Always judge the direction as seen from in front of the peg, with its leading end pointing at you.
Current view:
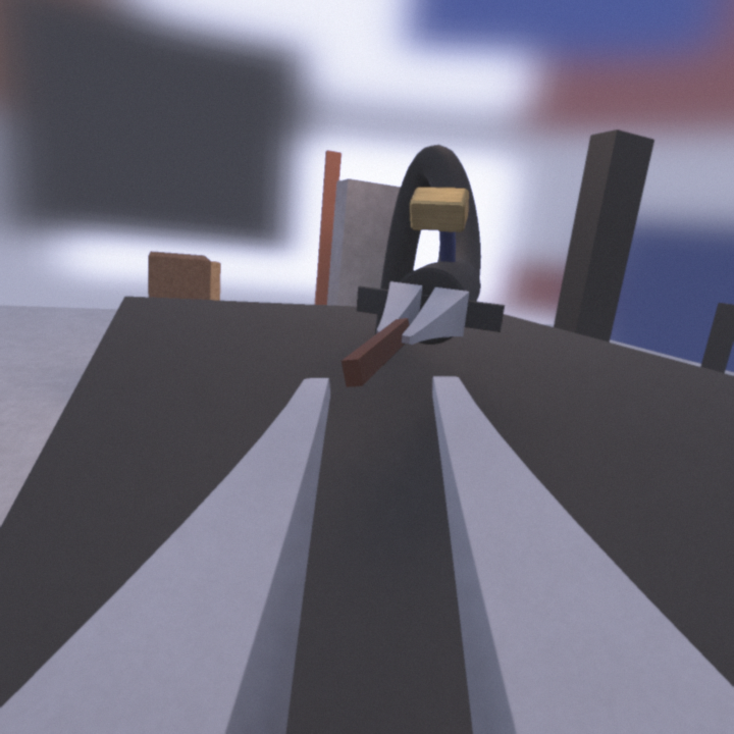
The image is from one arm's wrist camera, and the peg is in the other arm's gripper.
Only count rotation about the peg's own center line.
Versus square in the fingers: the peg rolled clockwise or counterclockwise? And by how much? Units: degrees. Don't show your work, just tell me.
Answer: 15° counterclockwise
